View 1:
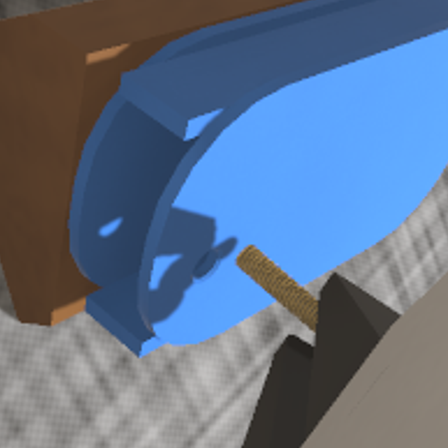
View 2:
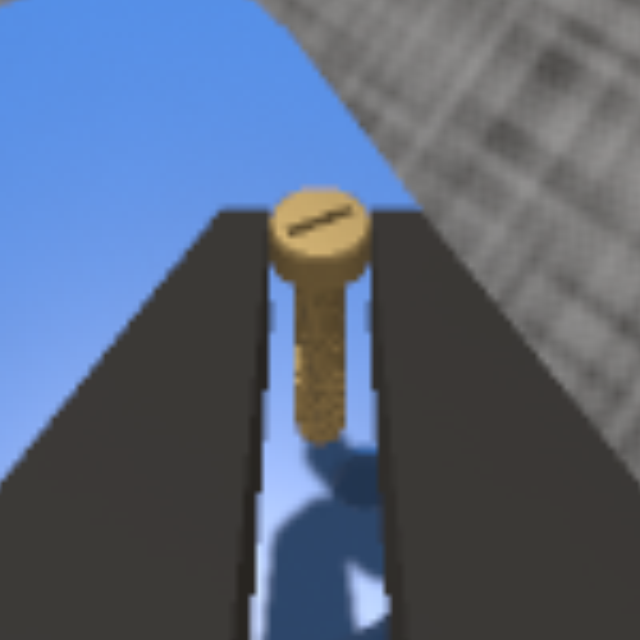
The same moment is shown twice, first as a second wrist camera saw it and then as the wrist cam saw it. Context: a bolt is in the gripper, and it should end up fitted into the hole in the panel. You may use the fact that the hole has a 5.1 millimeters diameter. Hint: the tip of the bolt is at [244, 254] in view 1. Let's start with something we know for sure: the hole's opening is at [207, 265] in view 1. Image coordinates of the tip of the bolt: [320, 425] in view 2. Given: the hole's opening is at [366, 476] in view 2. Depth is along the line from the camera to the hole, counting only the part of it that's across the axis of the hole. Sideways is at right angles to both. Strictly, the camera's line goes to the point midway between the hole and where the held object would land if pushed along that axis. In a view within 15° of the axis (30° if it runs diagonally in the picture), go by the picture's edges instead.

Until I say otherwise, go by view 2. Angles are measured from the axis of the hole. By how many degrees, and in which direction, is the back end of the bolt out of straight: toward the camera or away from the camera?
4°, away from the camera

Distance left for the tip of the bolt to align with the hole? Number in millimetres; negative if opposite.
-3.1

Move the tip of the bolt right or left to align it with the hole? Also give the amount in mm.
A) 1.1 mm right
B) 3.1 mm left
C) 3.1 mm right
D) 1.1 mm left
C

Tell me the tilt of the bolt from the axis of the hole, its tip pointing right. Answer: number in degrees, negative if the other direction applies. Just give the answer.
-5

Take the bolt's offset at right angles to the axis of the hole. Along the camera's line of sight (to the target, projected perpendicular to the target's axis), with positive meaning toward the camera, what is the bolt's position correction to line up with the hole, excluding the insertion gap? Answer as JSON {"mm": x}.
{"mm": 3.8}
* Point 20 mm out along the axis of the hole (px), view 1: [313, 348]
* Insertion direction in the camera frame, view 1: [-0.75, -0.53, 0.40]
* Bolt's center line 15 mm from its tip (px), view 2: [320, 300]
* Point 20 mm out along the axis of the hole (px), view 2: [348, 325]
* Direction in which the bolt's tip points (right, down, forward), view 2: [0.00, 0.75, 0.66]
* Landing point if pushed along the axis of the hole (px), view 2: [322, 441]
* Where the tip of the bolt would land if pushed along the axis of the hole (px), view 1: [232, 245]

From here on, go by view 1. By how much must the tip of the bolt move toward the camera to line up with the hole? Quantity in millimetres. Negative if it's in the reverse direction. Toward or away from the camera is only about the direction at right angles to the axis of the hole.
2.3

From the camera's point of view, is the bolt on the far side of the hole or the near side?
The far side
